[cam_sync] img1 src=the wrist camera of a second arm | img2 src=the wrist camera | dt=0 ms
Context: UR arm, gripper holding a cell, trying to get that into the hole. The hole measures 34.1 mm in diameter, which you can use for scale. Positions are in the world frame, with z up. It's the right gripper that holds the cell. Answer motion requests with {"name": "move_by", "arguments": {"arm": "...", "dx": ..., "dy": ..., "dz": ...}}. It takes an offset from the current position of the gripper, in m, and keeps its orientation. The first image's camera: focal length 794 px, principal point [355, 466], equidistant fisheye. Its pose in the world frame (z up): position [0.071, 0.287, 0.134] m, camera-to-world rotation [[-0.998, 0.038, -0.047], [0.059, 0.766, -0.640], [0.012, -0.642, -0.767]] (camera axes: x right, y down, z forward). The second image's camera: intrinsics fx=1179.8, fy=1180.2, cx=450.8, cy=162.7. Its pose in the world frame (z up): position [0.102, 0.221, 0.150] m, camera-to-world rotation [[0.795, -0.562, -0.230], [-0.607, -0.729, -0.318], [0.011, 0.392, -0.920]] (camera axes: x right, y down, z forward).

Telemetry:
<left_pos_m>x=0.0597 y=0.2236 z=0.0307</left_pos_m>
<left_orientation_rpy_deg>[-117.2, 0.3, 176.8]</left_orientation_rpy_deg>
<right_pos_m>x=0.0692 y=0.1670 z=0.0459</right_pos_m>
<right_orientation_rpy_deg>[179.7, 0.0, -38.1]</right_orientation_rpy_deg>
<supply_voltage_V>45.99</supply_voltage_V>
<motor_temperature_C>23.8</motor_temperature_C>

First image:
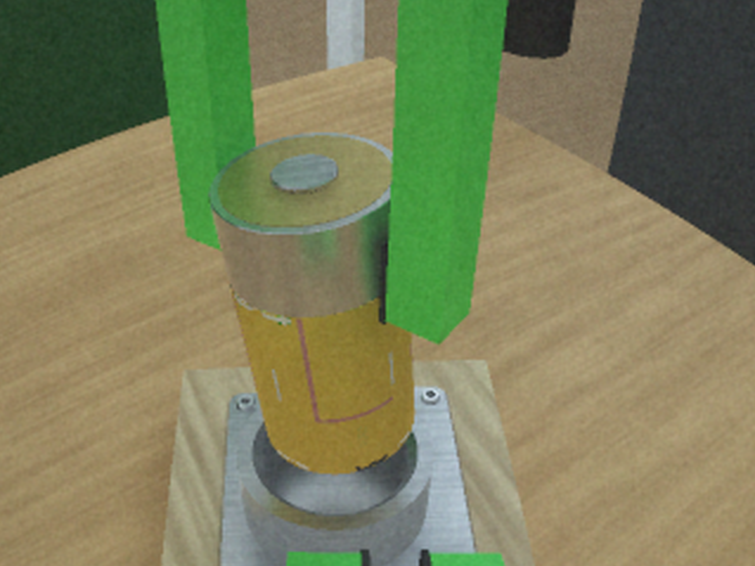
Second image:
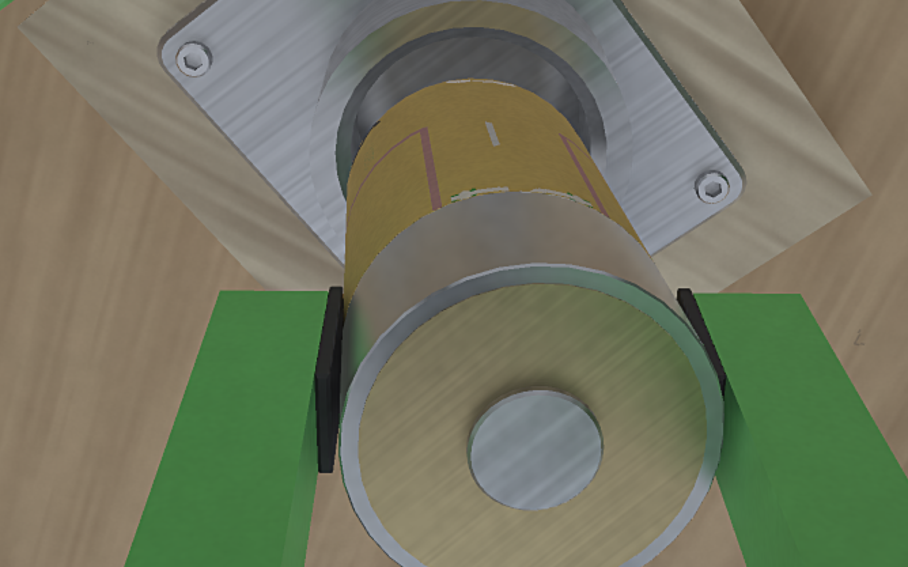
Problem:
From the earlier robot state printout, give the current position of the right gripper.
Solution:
x=0.0692 y=0.1670 z=0.0459

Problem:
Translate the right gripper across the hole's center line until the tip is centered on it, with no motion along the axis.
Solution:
{"name": "move_by", "arguments": {"arm": "right", "dx": 0.0013, "dy": 0.0011, "dz": 0.0000}}
